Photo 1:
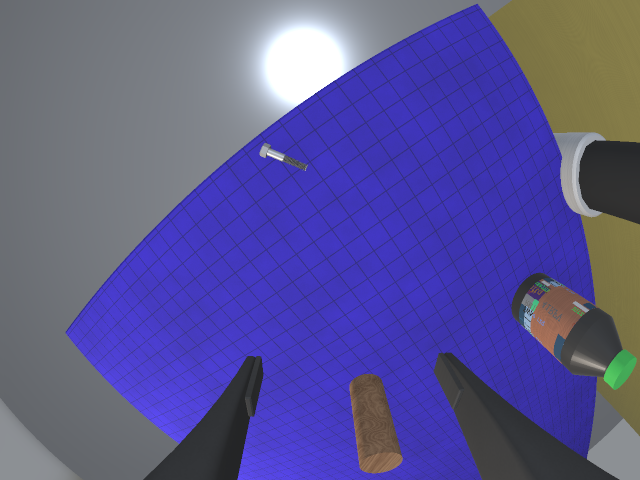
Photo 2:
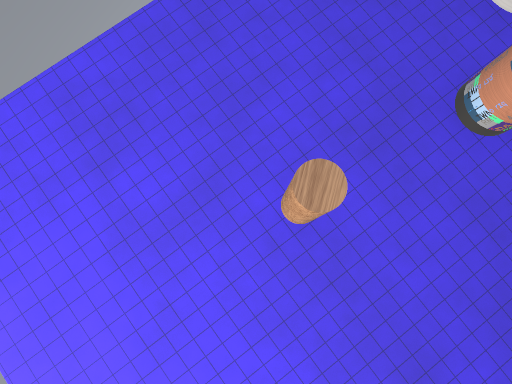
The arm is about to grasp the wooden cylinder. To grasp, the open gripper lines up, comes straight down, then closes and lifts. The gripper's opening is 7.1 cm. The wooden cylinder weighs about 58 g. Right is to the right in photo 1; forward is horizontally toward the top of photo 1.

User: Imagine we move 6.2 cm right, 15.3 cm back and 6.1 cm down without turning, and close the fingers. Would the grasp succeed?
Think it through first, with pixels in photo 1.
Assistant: Open fingertips: [364, 447] and [439, 438]
Their height above the table: 7.5 cm
Way in: a finger hits the wooden cylinder at [367, 465].
Answer: No.
